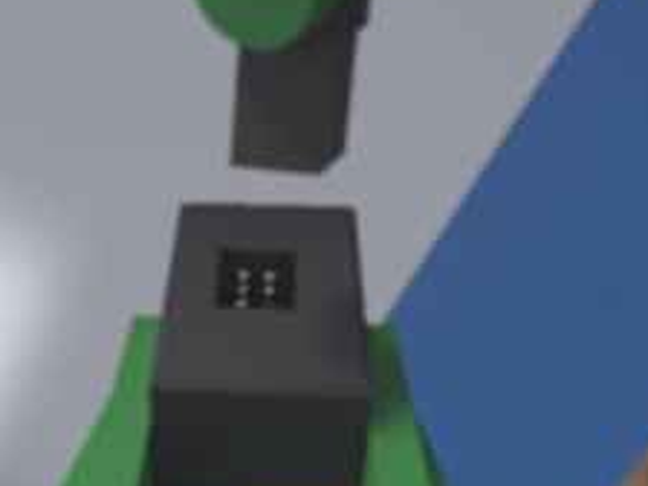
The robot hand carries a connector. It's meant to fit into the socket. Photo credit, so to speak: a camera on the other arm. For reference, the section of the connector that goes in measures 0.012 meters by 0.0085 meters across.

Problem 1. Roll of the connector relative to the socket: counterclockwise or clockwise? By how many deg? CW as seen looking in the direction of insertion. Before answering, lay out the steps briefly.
Across its tip, its midline runs from (245, 157) to (334, 166)
Matched to the socket, that would run from (243, 159) to (335, 164)
So it's rolled about 13° clockwise
Answer: 13° clockwise

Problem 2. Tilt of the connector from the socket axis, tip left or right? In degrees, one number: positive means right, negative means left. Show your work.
Tip at (289, 162)
10 mm back along its center line: (299, 51)
If it were straight, that would be at (294, 58)
The difference has a component of 4.8 px right
At about 11.29 px/mm, that's 4.8 / 11.29 = 0.4 mm
Its back end leans asin(0.4 / 10) = 2° that way, so its tip points left
Answer: -2

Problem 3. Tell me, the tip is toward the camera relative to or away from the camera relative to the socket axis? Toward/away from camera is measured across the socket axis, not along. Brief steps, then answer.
Tip at (289, 162), socket at (256, 278)
Gap along the axis ≈ 19.4 mm
Pushed straight in, it lands at (280, 333)
Its miss has a component of 54.1 px toward the camera
Scale that way ≈ 5.05 px/mm
Offset = 54.1 / 5.05 = 10.7 mm
Answer: toward

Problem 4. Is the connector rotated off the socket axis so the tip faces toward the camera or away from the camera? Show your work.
If it were straight, the connector would be seen about 64° from end-on
It's seen about 80° from end-on
Its back end leans 80 - 64 = 16° away from the camera, so its tip points toward the camera
Answer: toward

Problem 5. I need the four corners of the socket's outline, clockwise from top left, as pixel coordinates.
(218, 249), (296, 251), (297, 310), (212, 307)

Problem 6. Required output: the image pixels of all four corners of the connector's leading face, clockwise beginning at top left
(228, 167), (260, 148), (345, 157), (322, 177)

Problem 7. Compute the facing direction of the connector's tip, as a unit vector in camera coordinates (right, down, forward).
[-0.04, 0.94, 0.35]
